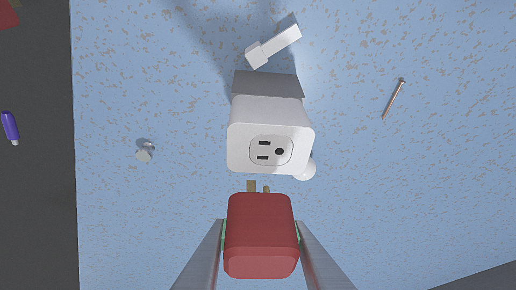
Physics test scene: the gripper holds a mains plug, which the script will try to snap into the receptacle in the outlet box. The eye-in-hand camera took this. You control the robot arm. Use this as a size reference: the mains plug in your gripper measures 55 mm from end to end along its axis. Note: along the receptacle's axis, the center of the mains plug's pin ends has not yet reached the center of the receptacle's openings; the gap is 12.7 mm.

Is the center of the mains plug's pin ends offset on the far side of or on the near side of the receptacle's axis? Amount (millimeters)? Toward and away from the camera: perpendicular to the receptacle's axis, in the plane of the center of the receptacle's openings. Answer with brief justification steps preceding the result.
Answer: Tip at (257, 187), receptacle at (270, 151)
Gap along the axis ≈ 12.7 mm
Pushed straight in, it lands at (257, 174)
Its miss has a component of 22.6 px to the far side
Scale that way ≈ 1.05 px/mm
Offset = 22.6 / 1.05 = 21.5 mm
Final answer: Far side, 21.5 mm
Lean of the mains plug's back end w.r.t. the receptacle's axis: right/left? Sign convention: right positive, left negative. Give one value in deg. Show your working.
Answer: Tip at (257, 187)
50 mm back along its center line: (260, 258)
If it were straight, that would be at (259, 258)
The difference has a component of 0.5 px right
At about 1.91 px/mm, that's 0.5 / 1.91 = 0.3 mm
Its back end leans asin(0.3 / 50) = 0° that way
Final answer: 0
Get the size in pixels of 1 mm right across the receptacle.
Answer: 1.4
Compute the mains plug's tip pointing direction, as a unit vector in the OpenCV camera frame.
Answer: [-0.03, -0.60, 0.80]
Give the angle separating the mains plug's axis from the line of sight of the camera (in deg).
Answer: 48°
